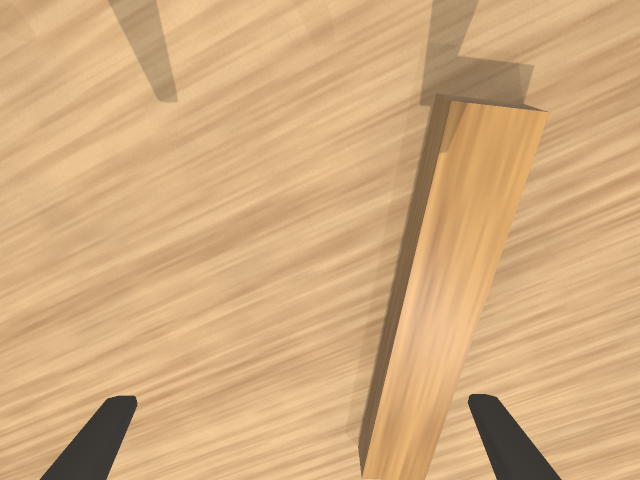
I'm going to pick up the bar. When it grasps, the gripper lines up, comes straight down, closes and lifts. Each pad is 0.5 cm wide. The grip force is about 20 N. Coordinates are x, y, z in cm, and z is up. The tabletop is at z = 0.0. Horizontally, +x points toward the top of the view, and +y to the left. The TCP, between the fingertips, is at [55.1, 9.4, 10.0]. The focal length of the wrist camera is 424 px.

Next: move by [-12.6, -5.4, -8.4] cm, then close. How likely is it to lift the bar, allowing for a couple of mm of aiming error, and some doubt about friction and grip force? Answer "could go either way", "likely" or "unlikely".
likely

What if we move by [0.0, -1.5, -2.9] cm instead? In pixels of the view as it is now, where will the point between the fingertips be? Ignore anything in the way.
[349, 333]

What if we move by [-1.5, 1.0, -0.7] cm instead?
[273, 418]

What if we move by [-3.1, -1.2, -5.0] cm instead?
[335, 359]

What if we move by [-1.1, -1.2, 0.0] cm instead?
[344, 427]

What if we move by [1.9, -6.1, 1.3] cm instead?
[556, 379]

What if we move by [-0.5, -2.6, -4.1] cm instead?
[375, 323]

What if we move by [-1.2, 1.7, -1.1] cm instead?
[253, 401]

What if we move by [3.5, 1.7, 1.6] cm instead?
[221, 338]
